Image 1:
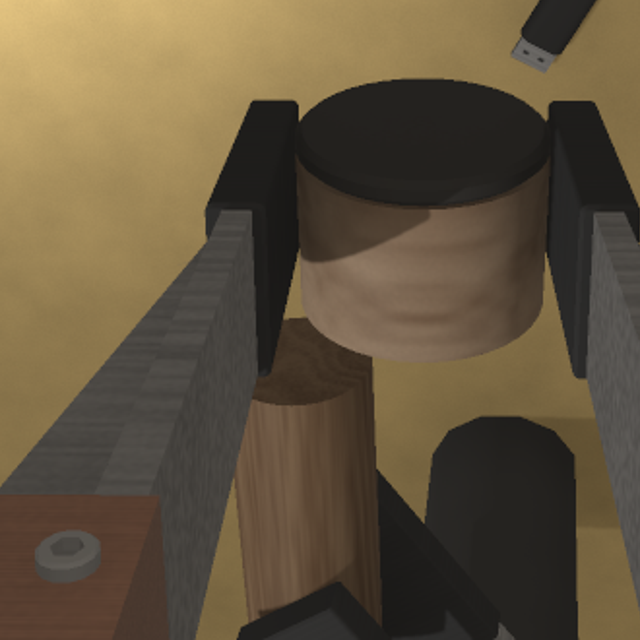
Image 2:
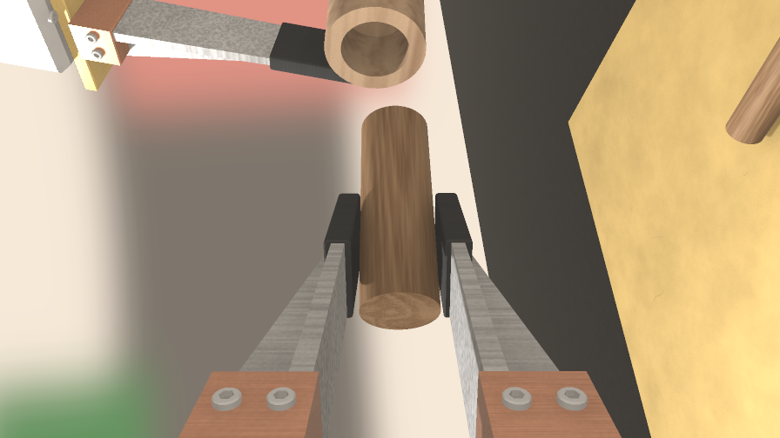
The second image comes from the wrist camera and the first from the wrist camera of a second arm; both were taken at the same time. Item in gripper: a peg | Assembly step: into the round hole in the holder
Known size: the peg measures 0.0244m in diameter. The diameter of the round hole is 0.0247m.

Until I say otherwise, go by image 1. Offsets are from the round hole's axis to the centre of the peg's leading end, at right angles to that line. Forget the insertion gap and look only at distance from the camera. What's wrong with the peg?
Too far from the camera.
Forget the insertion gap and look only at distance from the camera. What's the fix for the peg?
Move it toward the camera.
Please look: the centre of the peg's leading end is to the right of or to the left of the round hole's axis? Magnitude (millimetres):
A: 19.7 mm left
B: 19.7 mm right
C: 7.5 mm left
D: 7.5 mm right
A
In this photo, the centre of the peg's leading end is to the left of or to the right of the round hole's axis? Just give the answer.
left
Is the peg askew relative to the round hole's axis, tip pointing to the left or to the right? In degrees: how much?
1° left
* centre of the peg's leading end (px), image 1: (298, 359)
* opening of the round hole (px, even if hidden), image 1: (422, 293)
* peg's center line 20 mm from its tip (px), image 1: (304, 455)
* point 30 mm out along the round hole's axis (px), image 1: (421, 451)
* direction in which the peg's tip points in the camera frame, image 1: [-0.02, -0.89, -0.45]
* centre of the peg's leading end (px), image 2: (394, 129)
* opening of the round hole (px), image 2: (375, 50)
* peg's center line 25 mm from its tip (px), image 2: (396, 182)
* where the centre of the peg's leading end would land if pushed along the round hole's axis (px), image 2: (394, 94)
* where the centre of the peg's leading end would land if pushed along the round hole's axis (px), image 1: (293, 260)
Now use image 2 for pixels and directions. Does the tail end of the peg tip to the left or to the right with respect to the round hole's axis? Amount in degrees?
1° right
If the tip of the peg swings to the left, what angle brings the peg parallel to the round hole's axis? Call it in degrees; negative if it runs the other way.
-1
